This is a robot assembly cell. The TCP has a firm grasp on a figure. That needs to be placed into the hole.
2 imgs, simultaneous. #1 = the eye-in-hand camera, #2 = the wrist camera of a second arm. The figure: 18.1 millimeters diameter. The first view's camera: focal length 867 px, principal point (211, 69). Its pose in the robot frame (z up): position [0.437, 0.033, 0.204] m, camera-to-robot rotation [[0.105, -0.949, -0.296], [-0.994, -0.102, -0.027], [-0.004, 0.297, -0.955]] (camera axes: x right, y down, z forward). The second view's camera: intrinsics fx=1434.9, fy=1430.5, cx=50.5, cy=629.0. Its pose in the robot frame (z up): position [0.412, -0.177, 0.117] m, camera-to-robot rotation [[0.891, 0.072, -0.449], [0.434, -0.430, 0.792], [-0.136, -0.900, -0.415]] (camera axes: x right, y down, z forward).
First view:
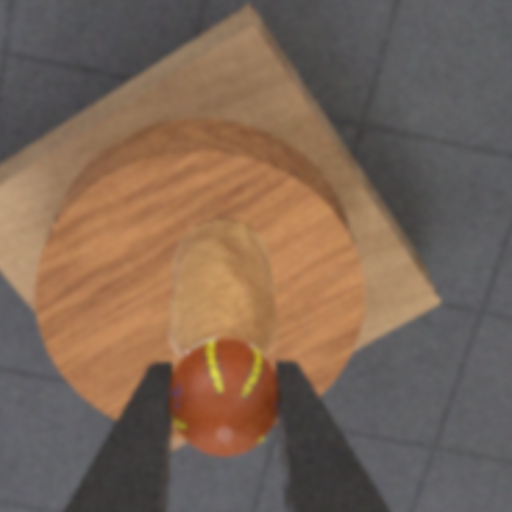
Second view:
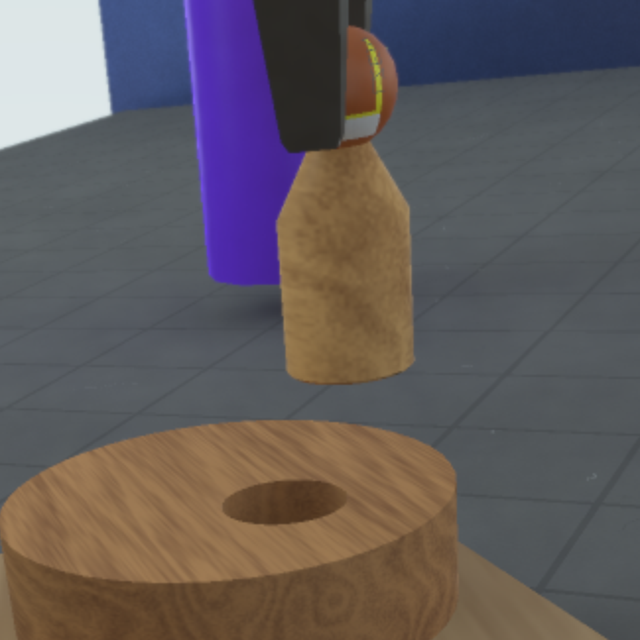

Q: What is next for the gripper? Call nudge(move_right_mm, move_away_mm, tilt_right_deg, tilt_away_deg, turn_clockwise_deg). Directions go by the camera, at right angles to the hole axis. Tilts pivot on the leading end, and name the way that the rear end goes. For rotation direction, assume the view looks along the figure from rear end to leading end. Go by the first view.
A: nudge(0.1, 11.0, 0, 0, 0)
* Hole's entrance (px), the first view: (222, 258)
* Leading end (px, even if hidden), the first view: (222, 261)
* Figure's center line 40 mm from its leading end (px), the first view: (224, 403)
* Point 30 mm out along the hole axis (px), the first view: (223, 342)
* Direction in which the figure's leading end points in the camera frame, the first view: [0.00, -0.30, 0.95]
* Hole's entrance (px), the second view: (284, 501)
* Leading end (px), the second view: (350, 367)
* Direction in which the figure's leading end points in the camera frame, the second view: [0.14, 0.90, 0.42]
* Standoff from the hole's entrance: 20.6 mm
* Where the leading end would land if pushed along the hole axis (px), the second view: (356, 500)
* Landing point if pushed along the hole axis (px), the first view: (221, 212)
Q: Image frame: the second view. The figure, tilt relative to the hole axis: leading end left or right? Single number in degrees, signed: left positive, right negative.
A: 0
